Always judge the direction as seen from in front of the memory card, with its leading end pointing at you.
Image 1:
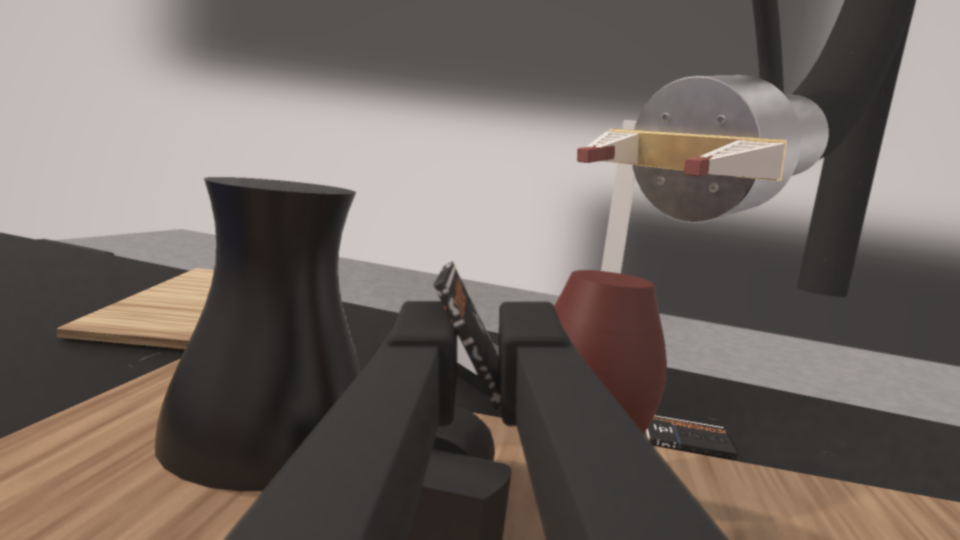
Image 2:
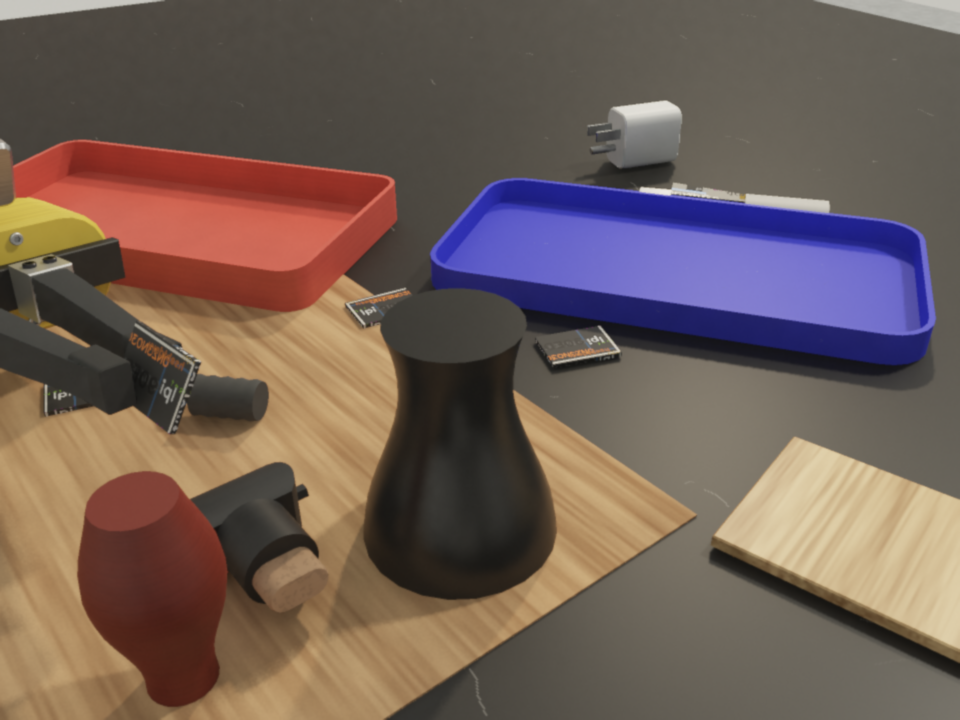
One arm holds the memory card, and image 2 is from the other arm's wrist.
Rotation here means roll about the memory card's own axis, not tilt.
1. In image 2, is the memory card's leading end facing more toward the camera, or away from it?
Toward
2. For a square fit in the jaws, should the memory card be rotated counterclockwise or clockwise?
Counterclockwise
